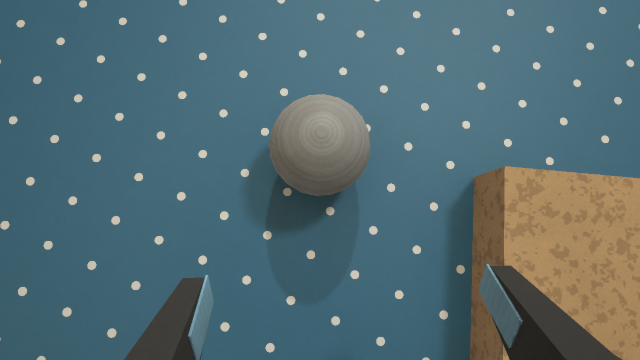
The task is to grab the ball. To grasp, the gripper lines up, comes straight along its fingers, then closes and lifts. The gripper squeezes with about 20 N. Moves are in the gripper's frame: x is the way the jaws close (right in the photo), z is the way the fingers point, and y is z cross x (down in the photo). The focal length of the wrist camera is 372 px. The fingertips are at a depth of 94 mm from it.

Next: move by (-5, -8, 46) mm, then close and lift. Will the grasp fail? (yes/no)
yes
